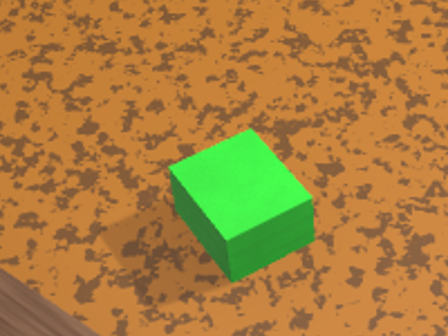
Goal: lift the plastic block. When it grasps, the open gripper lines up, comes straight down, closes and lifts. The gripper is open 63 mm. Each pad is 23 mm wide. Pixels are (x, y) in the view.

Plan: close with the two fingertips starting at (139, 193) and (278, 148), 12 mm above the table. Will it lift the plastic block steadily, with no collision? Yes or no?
Yes
